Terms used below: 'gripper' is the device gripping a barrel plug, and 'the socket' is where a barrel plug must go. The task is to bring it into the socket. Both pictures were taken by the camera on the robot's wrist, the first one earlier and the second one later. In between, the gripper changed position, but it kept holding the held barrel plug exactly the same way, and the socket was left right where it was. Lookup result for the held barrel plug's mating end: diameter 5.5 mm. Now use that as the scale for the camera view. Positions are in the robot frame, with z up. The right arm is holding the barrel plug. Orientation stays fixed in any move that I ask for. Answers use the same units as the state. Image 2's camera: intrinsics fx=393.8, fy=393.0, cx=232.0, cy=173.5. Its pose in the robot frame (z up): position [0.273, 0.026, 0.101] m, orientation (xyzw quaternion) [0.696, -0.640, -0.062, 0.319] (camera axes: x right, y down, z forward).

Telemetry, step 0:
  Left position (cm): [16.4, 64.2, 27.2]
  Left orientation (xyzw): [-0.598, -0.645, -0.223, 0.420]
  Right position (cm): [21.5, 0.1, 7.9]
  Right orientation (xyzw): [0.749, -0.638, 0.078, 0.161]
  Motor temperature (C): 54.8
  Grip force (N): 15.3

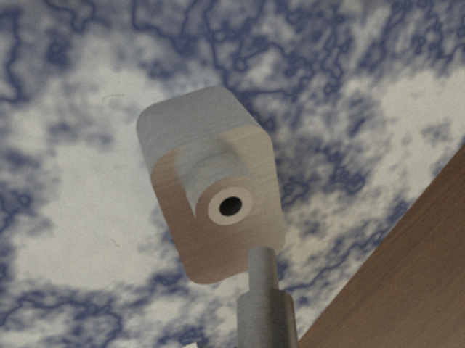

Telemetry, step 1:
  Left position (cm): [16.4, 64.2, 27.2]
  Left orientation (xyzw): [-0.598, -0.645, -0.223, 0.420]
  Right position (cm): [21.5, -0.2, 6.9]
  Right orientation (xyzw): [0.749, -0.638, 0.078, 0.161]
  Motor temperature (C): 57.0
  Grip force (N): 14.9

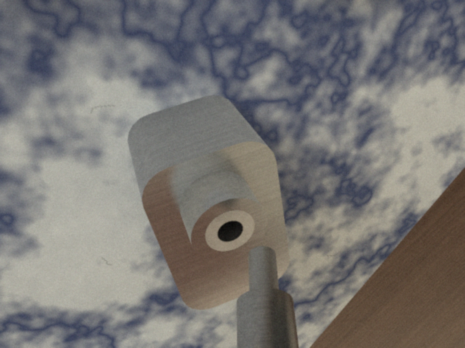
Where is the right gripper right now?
[21.5, -0.2, 6.9]
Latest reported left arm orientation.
[-0.598, -0.645, -0.223, 0.420]
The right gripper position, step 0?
[21.5, 0.1, 7.9]
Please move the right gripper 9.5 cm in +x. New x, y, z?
[31.0, -0.2, 6.9]
